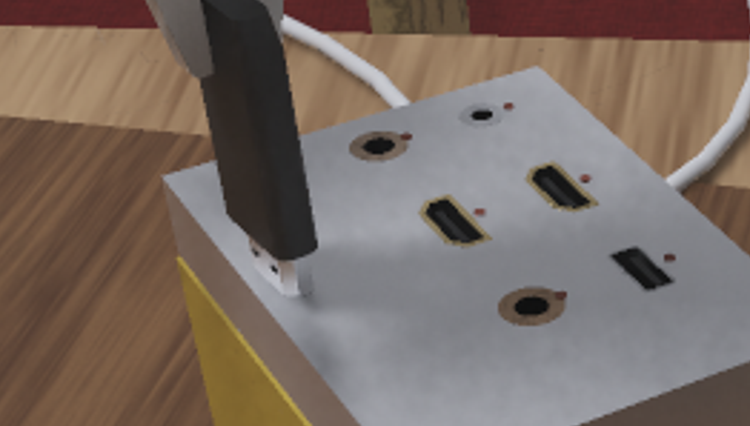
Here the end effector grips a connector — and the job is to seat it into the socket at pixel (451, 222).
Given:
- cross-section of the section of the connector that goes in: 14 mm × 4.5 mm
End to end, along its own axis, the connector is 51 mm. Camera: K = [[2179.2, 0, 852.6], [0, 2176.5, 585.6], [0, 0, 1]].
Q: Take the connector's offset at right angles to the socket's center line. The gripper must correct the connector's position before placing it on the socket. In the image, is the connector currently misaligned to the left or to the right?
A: To the left

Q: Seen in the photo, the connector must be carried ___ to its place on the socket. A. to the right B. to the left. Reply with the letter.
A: A

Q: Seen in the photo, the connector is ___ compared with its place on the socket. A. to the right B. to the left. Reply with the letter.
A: B

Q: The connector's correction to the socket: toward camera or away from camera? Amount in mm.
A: Away from camera, 10.9 mm.

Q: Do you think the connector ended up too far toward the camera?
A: Yes

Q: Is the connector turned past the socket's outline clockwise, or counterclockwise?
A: counterclockwise
